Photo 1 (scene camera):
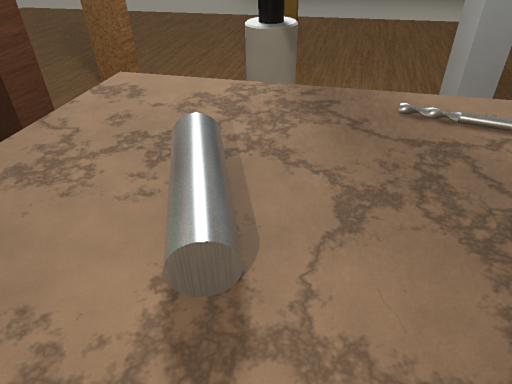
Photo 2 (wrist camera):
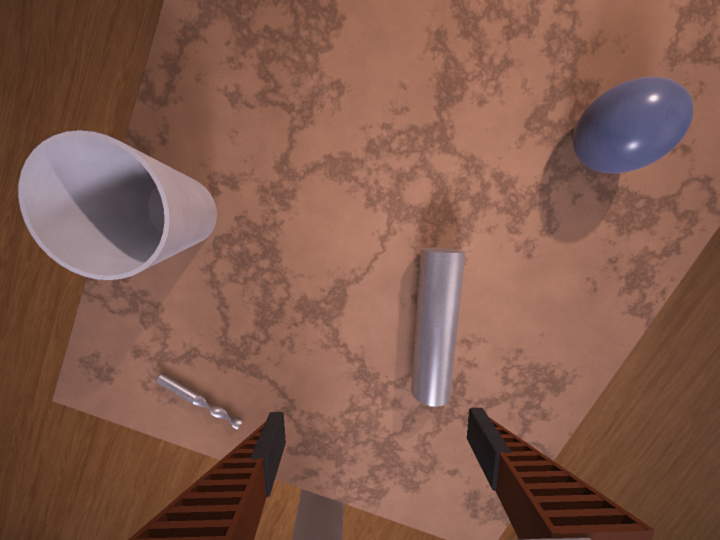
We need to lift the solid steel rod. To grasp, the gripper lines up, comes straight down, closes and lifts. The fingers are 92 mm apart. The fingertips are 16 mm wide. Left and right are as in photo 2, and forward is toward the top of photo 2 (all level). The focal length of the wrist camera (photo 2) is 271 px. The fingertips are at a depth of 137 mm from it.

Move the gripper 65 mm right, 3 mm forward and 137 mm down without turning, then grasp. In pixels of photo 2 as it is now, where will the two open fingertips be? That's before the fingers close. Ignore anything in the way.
[384, 318] and [475, 317]

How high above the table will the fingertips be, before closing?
5 mm

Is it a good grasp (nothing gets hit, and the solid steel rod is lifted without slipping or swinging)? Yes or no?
Yes
